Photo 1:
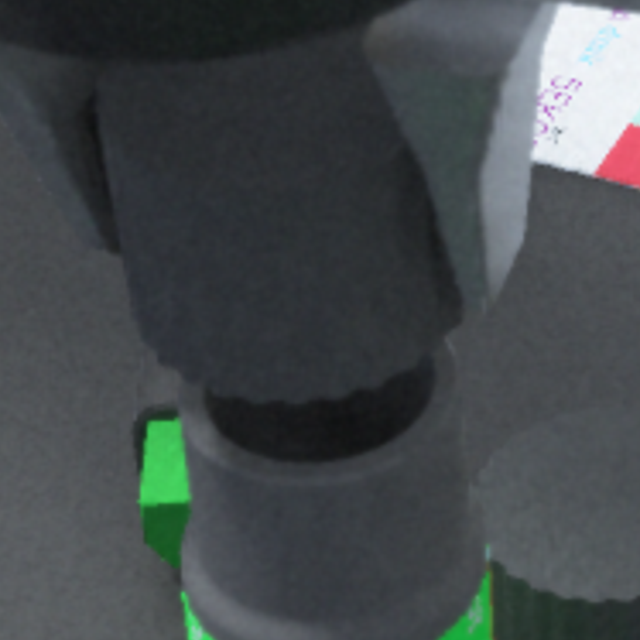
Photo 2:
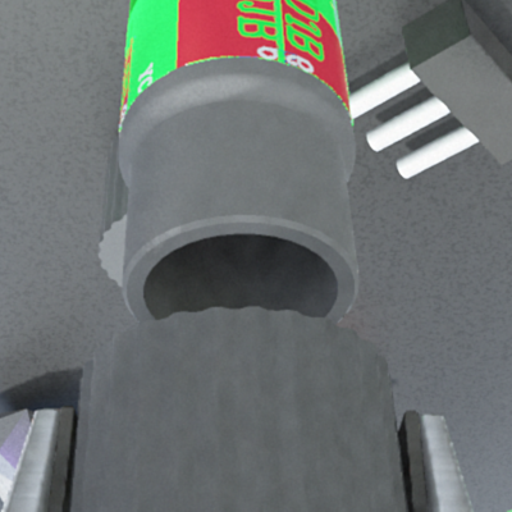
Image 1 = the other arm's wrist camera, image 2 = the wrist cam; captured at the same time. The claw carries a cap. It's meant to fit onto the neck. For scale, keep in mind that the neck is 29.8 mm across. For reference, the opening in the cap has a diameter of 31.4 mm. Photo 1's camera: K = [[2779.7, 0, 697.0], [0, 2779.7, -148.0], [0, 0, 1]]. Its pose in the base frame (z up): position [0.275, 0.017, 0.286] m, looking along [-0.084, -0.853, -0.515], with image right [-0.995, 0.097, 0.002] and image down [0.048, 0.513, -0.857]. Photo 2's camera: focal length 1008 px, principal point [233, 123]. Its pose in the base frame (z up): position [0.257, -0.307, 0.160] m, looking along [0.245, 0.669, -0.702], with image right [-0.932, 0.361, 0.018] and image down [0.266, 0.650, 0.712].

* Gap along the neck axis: 13.3 mm
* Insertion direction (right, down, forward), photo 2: [-0.02, -0.71, 0.70]
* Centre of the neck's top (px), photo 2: [240, 294]
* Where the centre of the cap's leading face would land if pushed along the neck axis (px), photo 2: [233, 291]
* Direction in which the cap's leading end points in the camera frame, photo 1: [0.02, 0.83, 0.56]
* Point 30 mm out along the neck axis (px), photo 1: [300, 154]
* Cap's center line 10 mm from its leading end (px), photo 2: [237, 471]
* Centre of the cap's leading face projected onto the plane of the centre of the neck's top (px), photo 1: [314, 376]
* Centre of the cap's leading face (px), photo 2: [235, 386]
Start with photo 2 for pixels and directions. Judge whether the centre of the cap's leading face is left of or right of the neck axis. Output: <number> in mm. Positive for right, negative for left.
-0.9
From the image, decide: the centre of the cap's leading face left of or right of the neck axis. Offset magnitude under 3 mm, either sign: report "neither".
neither
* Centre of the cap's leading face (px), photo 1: [305, 279]
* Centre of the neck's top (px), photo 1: [320, 382]
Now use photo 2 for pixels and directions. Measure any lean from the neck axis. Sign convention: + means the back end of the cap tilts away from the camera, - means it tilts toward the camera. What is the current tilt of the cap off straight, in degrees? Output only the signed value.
+3.5
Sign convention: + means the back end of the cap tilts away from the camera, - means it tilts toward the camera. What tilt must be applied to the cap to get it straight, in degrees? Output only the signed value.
-3.5
